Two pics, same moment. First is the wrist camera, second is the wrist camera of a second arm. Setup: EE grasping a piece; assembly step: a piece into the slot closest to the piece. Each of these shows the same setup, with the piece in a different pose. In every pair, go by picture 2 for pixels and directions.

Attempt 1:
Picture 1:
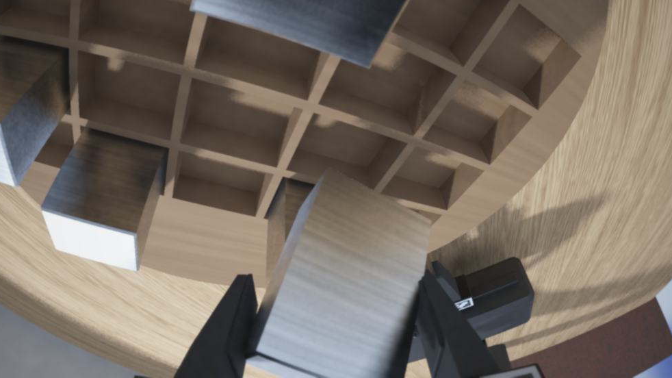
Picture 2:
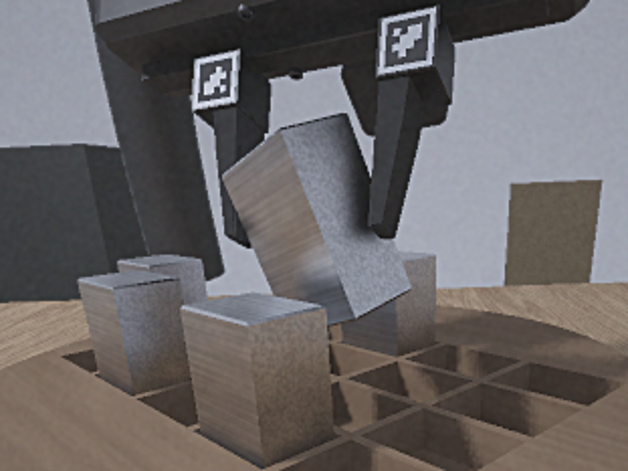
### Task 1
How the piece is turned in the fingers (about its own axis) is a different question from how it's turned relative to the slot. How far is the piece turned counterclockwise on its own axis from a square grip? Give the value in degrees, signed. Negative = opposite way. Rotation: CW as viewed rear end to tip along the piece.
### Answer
-24

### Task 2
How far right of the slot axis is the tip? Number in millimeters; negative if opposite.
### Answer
3.3

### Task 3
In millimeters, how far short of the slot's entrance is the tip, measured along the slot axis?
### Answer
29.6 mm

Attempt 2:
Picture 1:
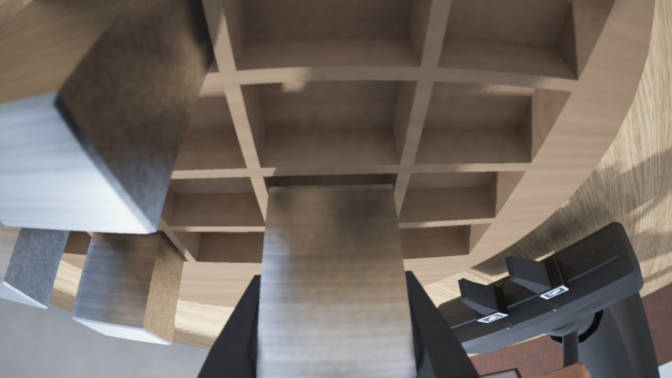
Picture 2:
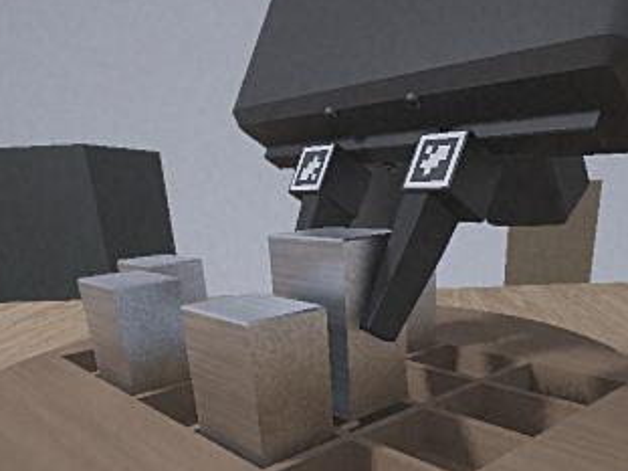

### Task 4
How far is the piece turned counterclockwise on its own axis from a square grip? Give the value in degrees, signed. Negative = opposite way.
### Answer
0

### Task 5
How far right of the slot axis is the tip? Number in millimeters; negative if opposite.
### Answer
0.0

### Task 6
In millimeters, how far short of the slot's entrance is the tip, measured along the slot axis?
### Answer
1.8 mm

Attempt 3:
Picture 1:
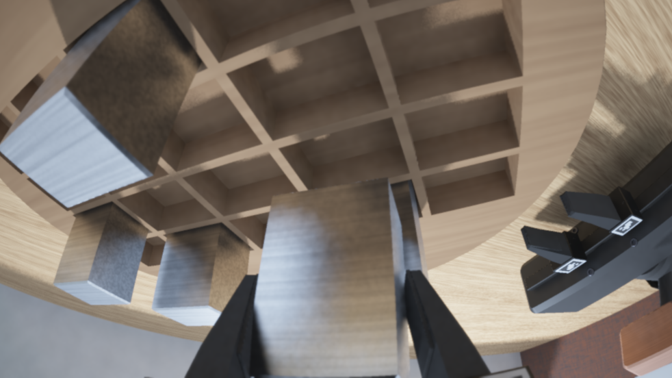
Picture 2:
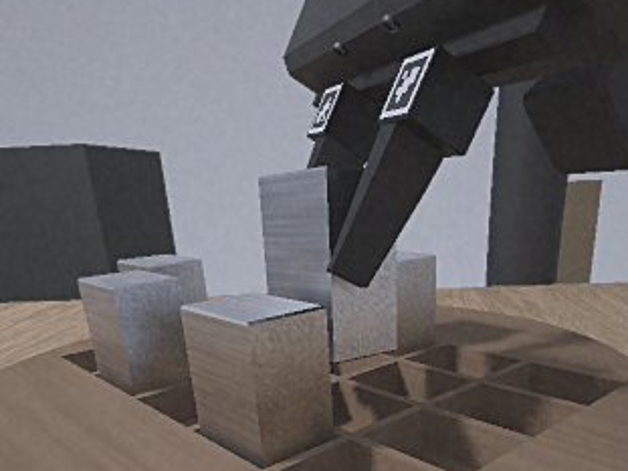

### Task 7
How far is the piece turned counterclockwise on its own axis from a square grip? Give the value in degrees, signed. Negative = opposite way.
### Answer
17

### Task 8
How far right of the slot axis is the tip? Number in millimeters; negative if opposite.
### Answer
-2.8

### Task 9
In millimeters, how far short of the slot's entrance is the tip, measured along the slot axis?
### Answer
18.3 mm
